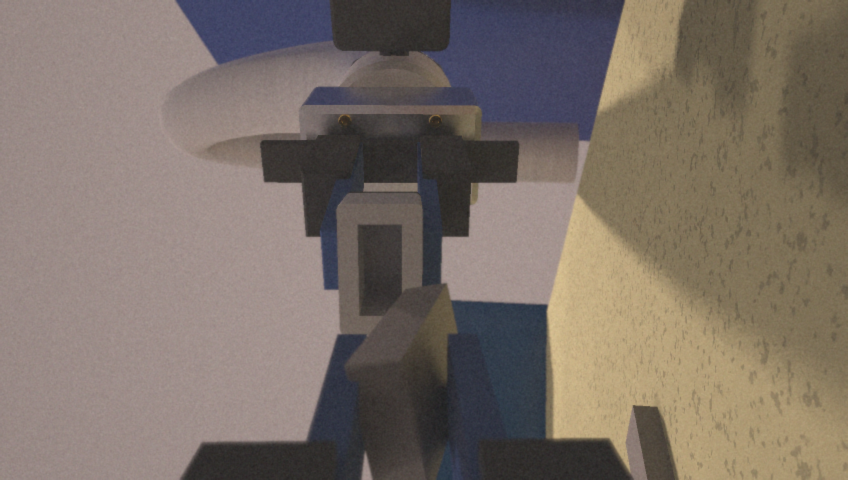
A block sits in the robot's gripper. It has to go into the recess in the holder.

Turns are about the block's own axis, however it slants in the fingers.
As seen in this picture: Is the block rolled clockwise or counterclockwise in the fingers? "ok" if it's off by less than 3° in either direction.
Counterclockwise

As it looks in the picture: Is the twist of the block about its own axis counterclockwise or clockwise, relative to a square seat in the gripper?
Counterclockwise

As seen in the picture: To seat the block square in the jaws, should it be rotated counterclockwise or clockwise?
Clockwise

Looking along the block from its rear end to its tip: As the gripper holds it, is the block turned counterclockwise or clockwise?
Counterclockwise
